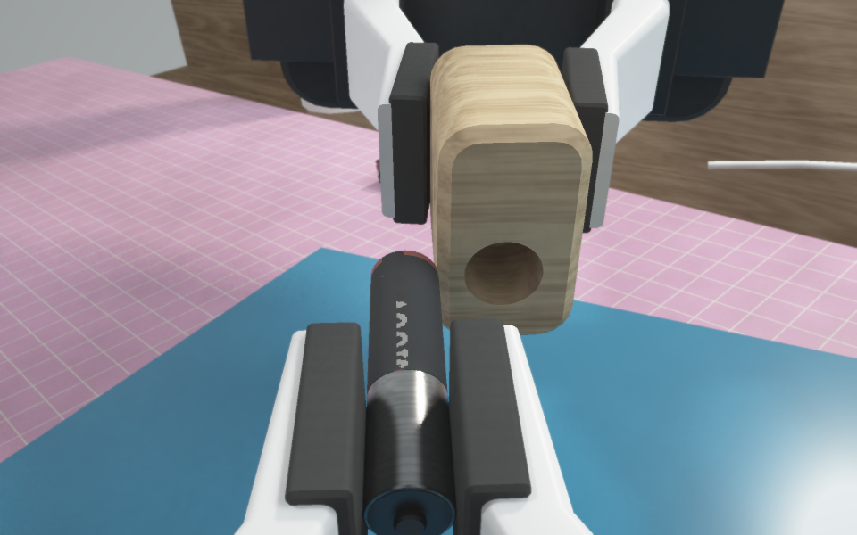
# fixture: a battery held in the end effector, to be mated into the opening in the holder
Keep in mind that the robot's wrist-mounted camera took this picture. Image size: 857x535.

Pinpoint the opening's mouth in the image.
[503, 274]
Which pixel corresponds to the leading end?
[404, 276]
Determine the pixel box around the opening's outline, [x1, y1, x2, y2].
[464, 242, 543, 304]
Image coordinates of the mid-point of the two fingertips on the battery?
[407, 395]
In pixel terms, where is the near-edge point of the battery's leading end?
[400, 250]
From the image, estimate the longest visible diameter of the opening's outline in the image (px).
79
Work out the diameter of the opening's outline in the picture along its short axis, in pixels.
62
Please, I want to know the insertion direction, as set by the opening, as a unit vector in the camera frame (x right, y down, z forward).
[-0.04, -0.59, 0.80]
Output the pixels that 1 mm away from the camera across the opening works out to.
5.1
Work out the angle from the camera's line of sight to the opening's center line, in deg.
38
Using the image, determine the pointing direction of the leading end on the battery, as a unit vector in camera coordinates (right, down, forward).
[-0.04, -0.59, 0.80]
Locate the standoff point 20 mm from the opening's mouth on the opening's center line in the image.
[520, 363]
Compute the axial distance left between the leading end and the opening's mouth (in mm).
0.2
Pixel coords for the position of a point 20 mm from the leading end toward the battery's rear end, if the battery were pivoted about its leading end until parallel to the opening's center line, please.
[406, 366]
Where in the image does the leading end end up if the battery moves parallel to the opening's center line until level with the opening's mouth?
[404, 275]
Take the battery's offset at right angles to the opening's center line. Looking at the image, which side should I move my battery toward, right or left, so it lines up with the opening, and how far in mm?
Right, 15.3 mm
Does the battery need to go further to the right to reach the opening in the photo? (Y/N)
Y
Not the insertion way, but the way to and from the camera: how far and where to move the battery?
1.7 mm farther from the camera
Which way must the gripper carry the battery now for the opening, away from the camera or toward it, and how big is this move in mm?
Away from the camera, 1.7 mm.
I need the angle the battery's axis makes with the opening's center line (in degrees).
0
